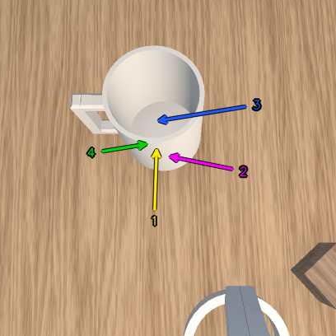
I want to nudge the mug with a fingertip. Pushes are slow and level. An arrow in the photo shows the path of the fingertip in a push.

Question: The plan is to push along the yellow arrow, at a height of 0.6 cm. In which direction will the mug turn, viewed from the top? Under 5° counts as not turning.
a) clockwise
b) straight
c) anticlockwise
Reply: b
